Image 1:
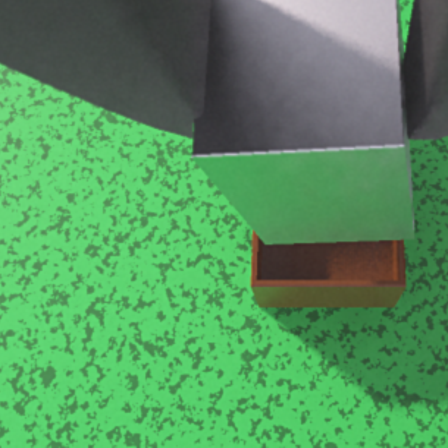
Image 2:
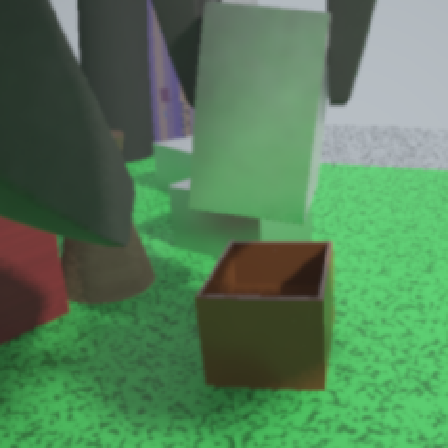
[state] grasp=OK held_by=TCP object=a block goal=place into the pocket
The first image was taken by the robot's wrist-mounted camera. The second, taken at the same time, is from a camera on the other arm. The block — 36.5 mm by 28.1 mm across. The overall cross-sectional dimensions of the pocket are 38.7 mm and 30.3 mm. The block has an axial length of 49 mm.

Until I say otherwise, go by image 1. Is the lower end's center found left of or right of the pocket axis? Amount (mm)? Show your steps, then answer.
Lower end at (338, 150), pocket at (327, 191)
Gap along the axis ≈ 21.2 mm
Pushed straight in, it lands at (335, 183)
Its miss has a component of 7.2 px right
Scale that way ≈ 4.51 px/mm
Offset = 7.2 / 4.51 = 1.6 mm
Answer: Right, 1.6 mm
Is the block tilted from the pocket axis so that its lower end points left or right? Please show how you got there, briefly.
Lower end at (338, 150)
30 mm back along its center line: (316, 86)
If it were straight, that would be at (343, 86)
The difference has a component of 26.5 px left
At about 6.17 px/mm, that's 26.5 / 6.17 = 4.3 mm
Its rear end leans asin(4.3 / 30) = 8° that way, so its lower end points right
Answer: Right
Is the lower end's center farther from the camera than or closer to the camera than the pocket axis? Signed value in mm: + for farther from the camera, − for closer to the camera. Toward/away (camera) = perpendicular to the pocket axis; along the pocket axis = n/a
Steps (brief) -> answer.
Image 1: lower end at (338, 150), pocket at (327, 191)
Image 2: lower end at (258, 195), pocket at (270, 266)
Let g be the gap along the axis, d the offset away from image 1's camera, and s the offset to the right in image 1
s ≈ 1.6 mm
In image 1 it looks 8.2 mm out along the axis: 0.29 g + 0.96 d - 0.02 s = 8.2
In image 2 it looks 19.0 mm out along the axis: 0.92 g - 0.37 d + 0.1 s = 19.0
Solving: g = 21.3 mm, d = 2.1 mm
Answer: 2.1
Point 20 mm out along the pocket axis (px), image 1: (329, 161)
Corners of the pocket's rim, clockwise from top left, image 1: (261, 111), (392, 111), (400, 280), (256, 280)
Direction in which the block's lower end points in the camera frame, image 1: [0.14, 0.42, 0.90]
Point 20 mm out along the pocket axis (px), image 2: (266, 197)
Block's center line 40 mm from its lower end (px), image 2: (274, 44)
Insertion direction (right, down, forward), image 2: [0.02, 0.96, 0.29]
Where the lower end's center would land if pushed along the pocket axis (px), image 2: (263, 269)
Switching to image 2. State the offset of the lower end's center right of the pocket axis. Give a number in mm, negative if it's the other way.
-2.1
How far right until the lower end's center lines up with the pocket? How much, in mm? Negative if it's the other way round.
2.1
